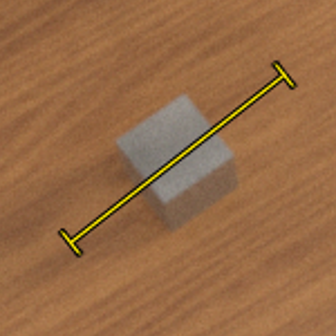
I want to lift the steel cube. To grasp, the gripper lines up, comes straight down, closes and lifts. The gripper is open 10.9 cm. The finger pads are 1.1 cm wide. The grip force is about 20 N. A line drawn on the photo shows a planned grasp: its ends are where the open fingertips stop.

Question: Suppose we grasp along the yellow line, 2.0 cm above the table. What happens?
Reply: It's held firmly, and lifts cleanly.
